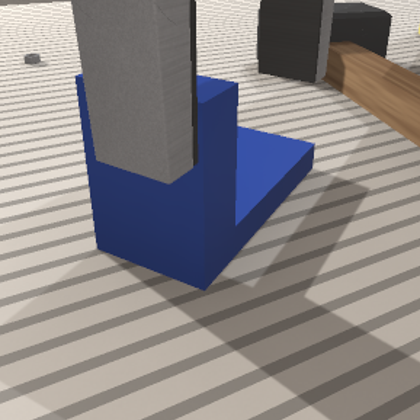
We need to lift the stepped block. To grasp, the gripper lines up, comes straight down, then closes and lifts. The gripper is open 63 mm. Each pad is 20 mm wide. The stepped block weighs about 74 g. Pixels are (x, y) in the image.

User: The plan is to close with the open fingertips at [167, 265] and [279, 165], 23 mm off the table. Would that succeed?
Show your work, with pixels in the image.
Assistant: Way in: clear.
The fingers overlap it by 36 mm from their tips.
Width at the pads: 18 mm
Once gripped, the pads press on it head-on.
Weight: about 74 g
Center of mass: [196, 176], 27 mm horizontally from the middle of where it's gripped
The pads can hold that.
Answer: Yes.
